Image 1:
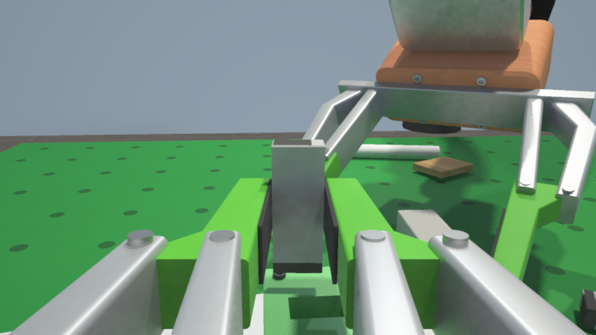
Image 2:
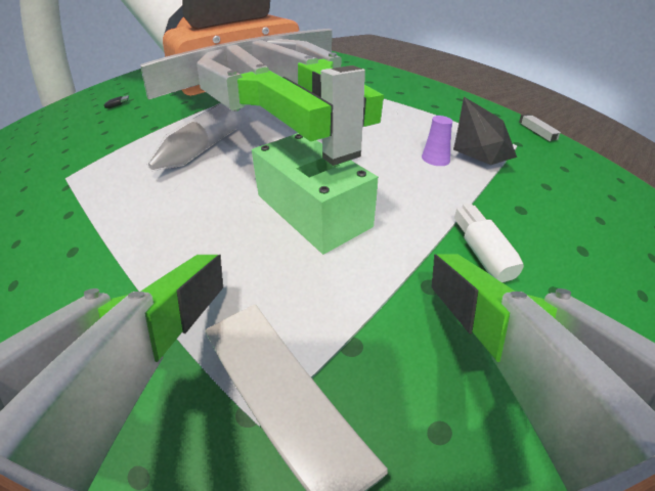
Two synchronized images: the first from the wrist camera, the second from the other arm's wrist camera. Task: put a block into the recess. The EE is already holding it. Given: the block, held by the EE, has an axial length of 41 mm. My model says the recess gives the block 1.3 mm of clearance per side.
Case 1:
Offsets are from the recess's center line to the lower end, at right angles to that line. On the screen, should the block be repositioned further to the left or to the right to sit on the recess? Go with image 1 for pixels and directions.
It should be repositioned further to the right.
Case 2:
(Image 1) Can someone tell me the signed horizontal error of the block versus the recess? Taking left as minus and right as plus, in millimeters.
-7 mm
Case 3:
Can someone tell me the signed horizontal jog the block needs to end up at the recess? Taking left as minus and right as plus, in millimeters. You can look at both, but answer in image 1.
+7 mm
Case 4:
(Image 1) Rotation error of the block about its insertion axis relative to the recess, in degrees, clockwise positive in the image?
+5
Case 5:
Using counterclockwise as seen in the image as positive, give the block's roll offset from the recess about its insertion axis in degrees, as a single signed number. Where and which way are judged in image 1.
-5
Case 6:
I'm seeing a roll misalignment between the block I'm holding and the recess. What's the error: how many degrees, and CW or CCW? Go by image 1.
5° CW
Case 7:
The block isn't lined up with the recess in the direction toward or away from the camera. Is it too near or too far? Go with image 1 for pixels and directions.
Too far
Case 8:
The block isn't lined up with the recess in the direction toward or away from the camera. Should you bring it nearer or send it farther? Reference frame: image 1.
Nearer
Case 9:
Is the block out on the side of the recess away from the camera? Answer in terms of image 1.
Yes
